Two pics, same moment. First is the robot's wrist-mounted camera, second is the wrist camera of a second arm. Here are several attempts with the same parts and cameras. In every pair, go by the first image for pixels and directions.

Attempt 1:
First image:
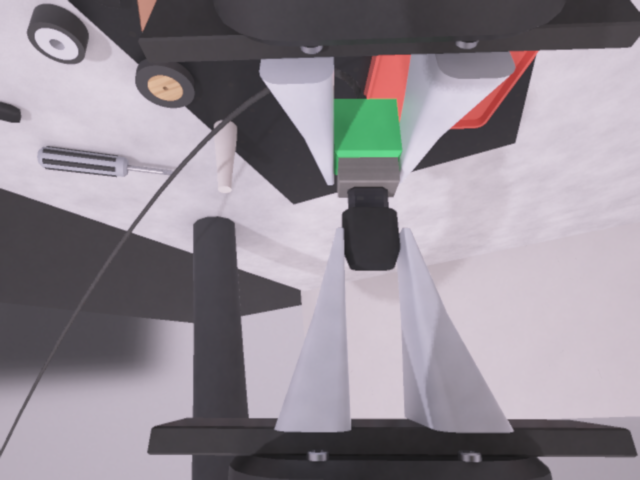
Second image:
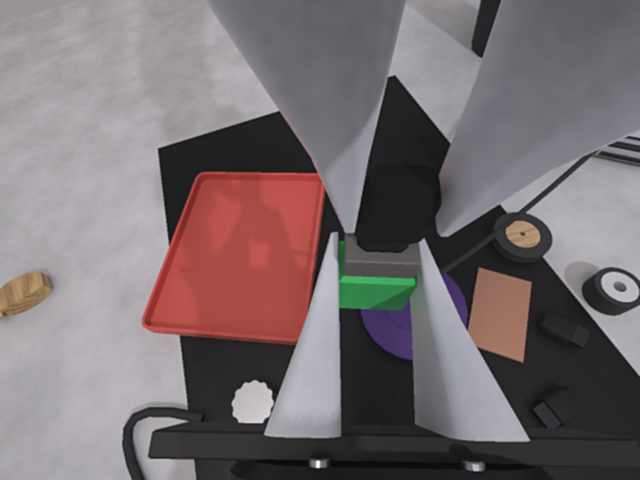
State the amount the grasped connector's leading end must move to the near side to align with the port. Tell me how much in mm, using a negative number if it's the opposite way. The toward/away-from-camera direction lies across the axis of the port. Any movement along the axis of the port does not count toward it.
0.0
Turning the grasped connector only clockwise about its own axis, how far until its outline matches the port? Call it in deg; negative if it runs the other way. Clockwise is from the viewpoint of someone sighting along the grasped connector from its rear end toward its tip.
0
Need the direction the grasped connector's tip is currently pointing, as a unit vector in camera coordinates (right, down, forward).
[0.00, -0.92, 0.39]

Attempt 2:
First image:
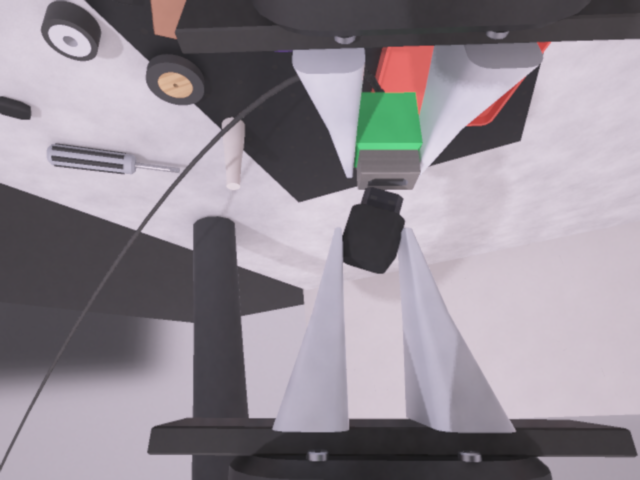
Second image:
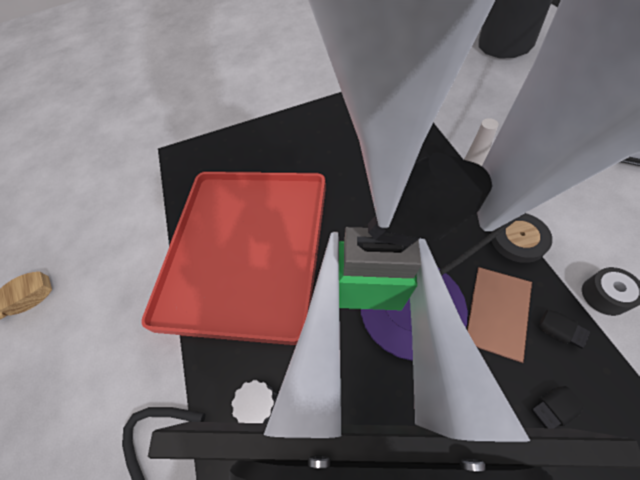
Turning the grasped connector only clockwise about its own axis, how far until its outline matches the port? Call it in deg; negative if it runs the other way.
0
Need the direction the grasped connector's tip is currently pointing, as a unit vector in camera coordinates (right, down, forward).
[0.31, -0.87, 0.39]

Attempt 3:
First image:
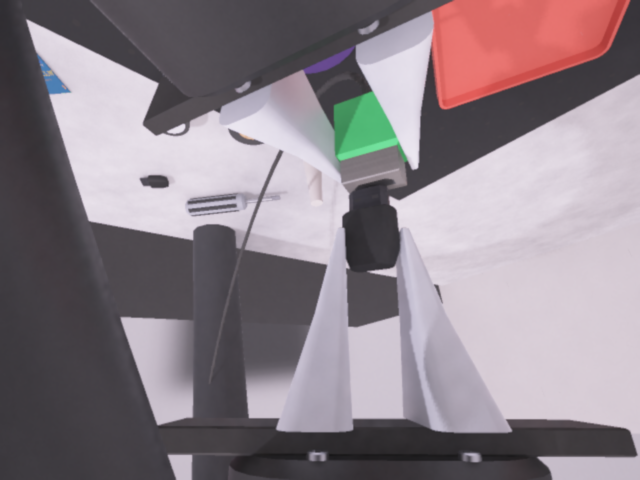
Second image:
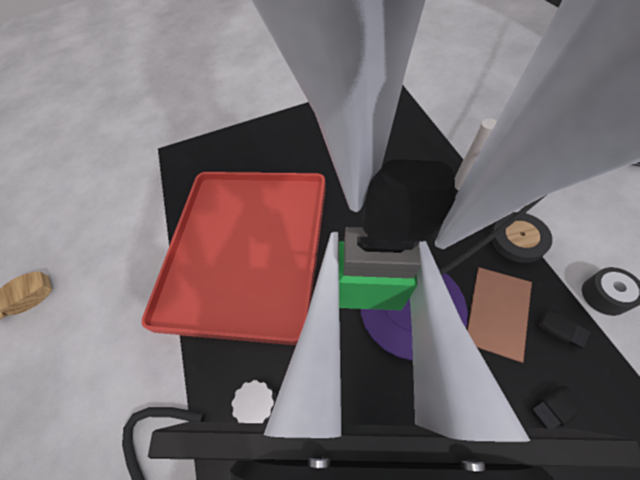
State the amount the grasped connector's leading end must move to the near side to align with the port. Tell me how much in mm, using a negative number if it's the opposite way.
+0.7
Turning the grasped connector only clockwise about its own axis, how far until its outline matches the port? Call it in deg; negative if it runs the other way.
-1
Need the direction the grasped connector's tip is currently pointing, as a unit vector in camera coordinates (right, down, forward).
[0.00, -0.92, 0.39]
